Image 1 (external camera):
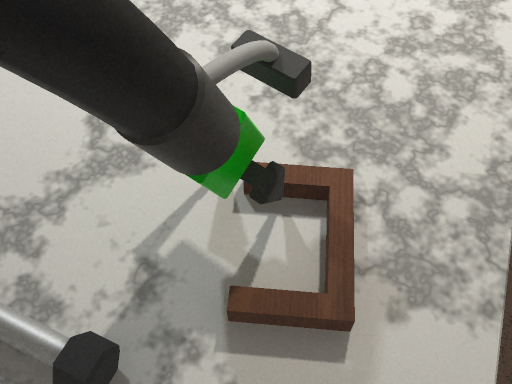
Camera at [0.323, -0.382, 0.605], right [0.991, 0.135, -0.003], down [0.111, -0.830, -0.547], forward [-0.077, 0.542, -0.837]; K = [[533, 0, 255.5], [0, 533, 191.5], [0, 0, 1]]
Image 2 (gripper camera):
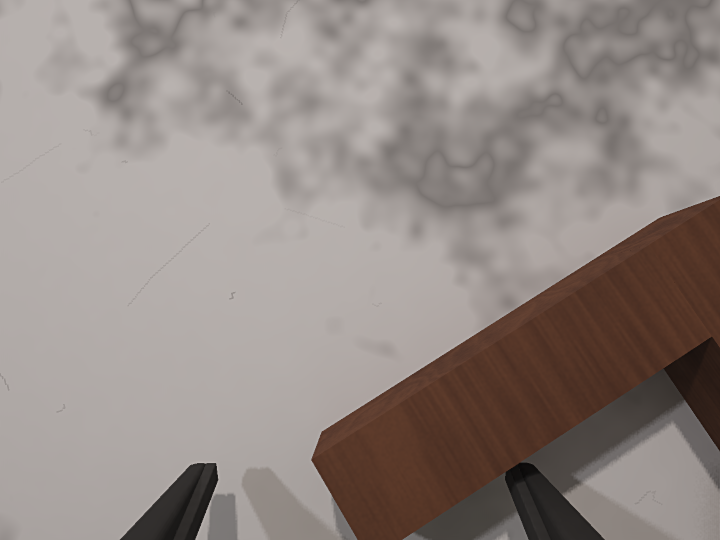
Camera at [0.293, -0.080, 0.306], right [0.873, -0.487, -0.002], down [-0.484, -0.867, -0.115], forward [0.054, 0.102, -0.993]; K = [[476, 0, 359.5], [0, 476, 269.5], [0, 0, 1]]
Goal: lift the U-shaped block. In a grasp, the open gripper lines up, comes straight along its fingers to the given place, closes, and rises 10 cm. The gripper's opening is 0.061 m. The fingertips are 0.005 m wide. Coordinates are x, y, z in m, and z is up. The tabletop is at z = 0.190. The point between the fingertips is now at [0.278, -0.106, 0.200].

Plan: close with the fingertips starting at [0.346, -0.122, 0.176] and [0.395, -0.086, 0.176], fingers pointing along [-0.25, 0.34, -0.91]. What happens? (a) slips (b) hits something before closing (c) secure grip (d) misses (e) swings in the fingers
b
